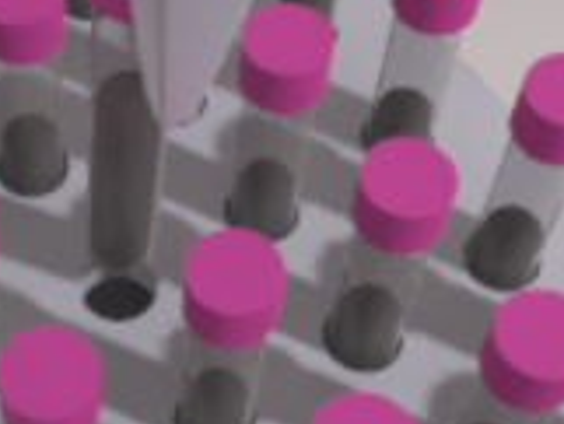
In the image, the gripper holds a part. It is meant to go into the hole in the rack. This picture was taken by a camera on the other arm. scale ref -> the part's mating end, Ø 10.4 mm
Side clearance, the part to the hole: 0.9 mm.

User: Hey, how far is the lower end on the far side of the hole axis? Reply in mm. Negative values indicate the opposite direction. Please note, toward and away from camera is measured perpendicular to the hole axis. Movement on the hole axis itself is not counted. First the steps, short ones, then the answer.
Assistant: Lower end at [119, 247], hole at [118, 287]
Gap along the axis ≈ 7.0 mm
Pushed straight in, it lands at [119, 271]
Its miss has a component of 15.7 px further from the camera
Scale that way ≈ 5.56 px/mm
Offset = 15.7 / 5.56 = 2.8 mm
Answer: 2.8
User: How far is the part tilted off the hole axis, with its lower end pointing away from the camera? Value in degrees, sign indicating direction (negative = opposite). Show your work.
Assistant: If it were straight, the part would be seen about 32° from end-on
It's seen about 27° from end-on
Its back end leans 32 - 27 = 5° nearer to the camera, so its lower end points further from the camera
Answer: 5
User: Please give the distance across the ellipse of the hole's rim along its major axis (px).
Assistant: 79 px
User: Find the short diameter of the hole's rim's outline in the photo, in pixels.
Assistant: 67 px
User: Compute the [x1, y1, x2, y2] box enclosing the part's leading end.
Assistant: [89, 220, 150, 275]
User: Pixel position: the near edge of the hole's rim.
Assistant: [118, 321]
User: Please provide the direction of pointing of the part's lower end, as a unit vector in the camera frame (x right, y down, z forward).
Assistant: [-0.01, 0.43, 0.90]
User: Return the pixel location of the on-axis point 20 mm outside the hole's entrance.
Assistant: [119, 215]
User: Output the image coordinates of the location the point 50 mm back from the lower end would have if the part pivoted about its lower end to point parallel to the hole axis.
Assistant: [122, 30]
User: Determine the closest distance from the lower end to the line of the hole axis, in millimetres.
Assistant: 2.8 mm
